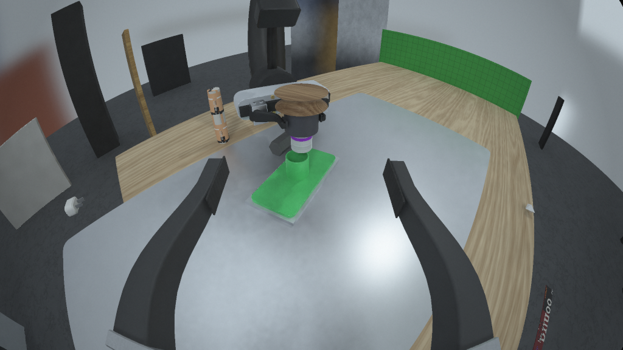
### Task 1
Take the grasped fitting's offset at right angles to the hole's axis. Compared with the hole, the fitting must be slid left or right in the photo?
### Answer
Left
